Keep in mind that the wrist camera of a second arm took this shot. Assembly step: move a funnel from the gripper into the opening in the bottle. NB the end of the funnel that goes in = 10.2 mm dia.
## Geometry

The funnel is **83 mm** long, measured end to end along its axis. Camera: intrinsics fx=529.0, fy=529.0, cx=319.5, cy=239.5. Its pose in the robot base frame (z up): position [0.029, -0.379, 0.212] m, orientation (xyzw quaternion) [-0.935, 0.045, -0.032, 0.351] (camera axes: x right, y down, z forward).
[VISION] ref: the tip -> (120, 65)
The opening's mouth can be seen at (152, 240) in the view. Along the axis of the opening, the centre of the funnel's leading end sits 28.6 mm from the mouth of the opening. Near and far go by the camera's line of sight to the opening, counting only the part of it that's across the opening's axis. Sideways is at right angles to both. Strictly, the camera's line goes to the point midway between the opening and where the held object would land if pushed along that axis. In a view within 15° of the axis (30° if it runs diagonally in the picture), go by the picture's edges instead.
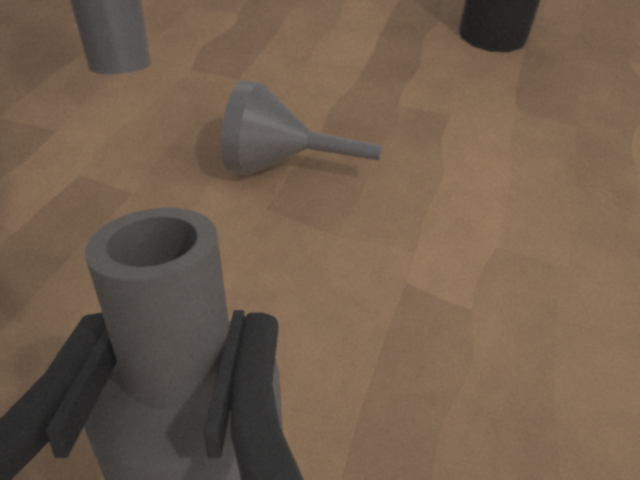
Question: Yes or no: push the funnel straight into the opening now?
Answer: Yes. It's lined up and straight, so guide it straight in.
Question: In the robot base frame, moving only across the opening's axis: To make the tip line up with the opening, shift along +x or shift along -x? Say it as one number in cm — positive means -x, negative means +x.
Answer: 0.06
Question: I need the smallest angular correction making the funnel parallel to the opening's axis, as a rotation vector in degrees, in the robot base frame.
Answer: [0, 0, 0]
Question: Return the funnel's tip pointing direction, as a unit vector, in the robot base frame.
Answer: [0.00, -0.25, -0.97]
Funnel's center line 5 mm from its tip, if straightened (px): (112, 26)
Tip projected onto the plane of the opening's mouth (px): (156, 238)
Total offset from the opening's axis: 0.07 cm
